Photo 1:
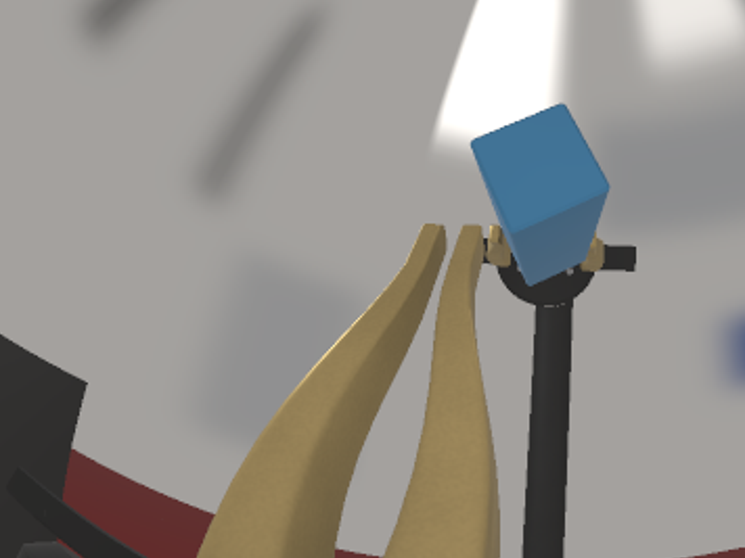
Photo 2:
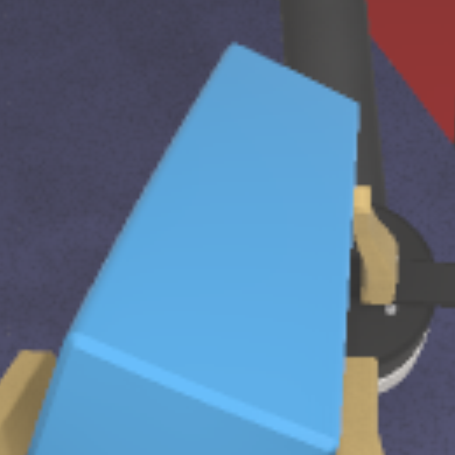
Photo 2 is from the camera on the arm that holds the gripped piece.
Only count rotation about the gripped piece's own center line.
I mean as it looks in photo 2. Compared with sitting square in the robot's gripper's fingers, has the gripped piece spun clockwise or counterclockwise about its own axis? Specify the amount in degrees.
28° clockwise

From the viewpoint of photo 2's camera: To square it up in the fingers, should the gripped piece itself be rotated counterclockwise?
Yes

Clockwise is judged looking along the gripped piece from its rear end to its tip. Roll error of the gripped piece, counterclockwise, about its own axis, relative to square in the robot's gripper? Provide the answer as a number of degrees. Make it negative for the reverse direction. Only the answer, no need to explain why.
-28
